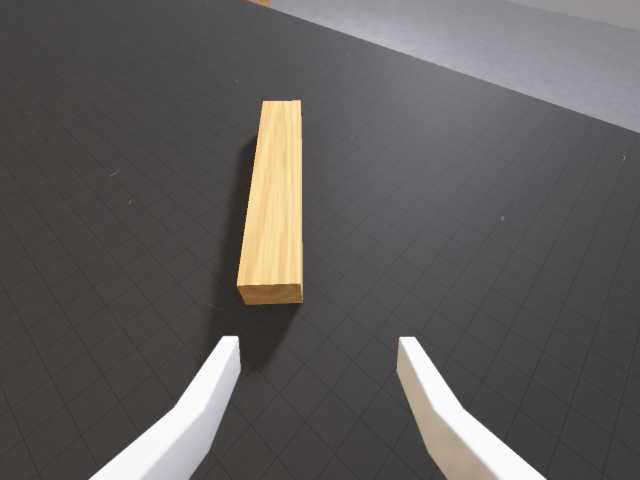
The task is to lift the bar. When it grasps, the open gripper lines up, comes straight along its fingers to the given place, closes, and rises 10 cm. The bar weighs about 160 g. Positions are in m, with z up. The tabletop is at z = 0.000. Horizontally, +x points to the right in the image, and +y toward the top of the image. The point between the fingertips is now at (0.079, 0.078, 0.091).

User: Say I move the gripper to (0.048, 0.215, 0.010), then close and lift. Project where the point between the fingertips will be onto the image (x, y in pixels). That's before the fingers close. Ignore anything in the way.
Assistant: (282, 211)

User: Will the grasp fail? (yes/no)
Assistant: no

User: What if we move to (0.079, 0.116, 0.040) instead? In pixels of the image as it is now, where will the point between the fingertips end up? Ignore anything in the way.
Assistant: (318, 309)

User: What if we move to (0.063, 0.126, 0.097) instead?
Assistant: (281, 232)

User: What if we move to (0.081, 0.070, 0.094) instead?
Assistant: (325, 376)

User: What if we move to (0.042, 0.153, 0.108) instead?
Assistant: (236, 168)
